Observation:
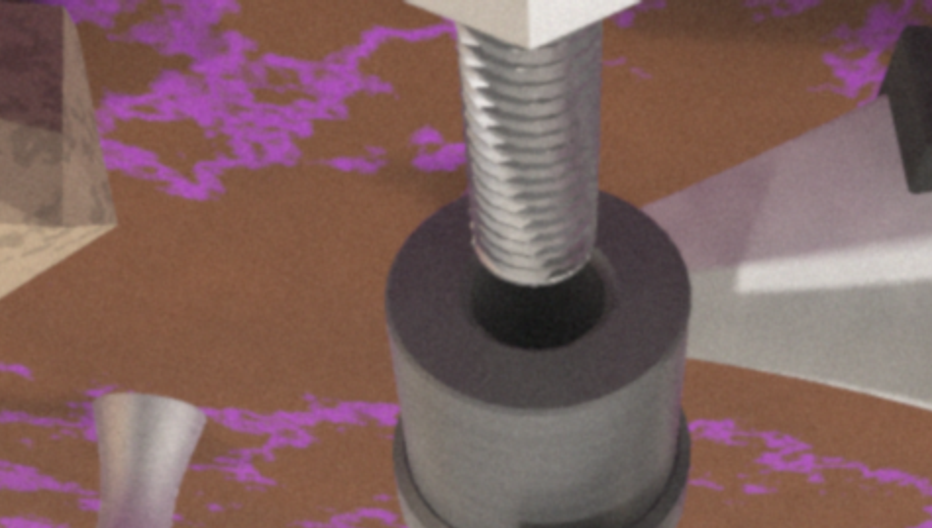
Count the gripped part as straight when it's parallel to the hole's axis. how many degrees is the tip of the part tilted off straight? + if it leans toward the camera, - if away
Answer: -3°

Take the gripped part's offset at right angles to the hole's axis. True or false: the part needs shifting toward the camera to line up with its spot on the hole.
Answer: True

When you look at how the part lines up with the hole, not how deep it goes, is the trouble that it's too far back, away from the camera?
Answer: Yes
